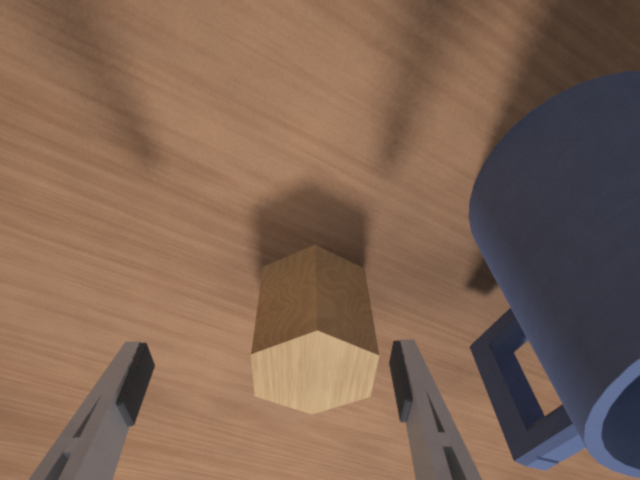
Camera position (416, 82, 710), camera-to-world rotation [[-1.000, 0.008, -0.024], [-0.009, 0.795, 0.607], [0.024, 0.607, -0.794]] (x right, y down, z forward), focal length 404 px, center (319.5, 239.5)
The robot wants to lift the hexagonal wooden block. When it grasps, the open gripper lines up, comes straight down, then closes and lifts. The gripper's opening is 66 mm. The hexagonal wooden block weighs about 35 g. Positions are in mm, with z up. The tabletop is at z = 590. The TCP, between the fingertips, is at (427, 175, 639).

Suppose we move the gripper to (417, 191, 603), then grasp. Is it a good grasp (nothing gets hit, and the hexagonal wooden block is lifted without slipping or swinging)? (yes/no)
yes

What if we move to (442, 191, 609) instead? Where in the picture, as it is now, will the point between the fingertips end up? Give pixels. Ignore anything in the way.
(237, 311)

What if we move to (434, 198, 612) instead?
(262, 329)
